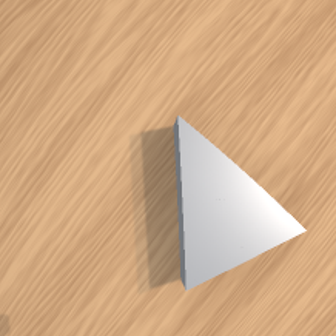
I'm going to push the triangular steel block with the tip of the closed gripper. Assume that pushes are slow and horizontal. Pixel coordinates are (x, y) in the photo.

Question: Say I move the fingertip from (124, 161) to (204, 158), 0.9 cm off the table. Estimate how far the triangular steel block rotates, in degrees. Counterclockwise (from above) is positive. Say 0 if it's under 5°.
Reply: -33
